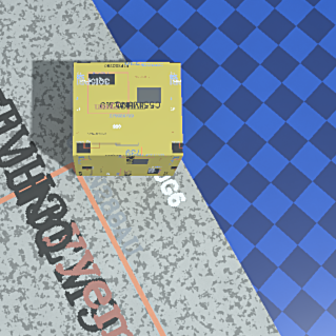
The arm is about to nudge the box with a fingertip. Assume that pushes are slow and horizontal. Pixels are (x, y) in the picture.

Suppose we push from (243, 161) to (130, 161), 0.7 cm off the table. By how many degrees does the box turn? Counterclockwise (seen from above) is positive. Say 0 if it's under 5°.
-44
